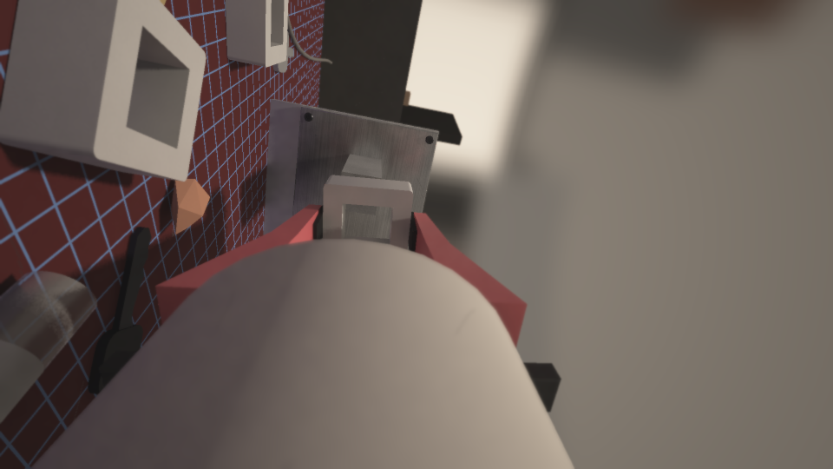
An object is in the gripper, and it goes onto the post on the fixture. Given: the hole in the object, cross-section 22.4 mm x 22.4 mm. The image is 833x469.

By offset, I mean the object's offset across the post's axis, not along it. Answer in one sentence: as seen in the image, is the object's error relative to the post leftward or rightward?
Its error is rightward.
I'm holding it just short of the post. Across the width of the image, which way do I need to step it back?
To the left.
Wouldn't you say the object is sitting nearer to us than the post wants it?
No
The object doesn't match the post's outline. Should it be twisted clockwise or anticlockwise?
clockwise
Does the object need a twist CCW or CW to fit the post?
It needs a 5° twist CW.
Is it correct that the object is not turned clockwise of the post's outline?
Yes
